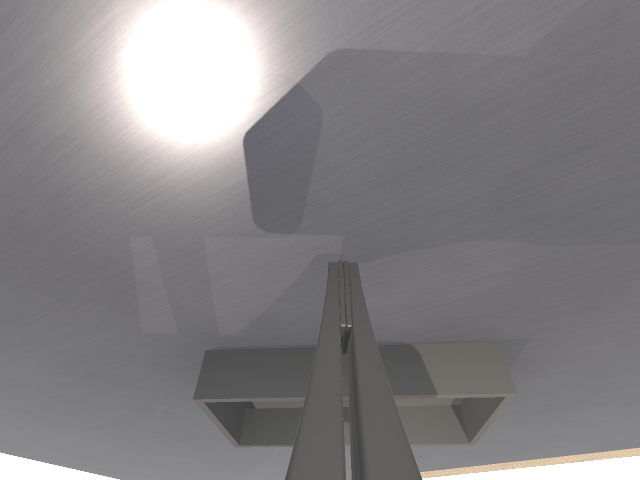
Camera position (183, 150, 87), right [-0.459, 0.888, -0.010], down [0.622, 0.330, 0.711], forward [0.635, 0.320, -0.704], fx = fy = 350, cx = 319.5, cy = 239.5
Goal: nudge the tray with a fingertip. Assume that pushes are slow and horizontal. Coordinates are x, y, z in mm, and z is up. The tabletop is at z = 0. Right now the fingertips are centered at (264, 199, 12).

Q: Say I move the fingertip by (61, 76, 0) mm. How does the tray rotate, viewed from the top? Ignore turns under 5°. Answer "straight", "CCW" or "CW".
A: CW

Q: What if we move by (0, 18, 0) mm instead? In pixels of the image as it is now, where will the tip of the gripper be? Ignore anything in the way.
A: (384, 291)

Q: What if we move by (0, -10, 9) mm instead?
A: (314, 290)
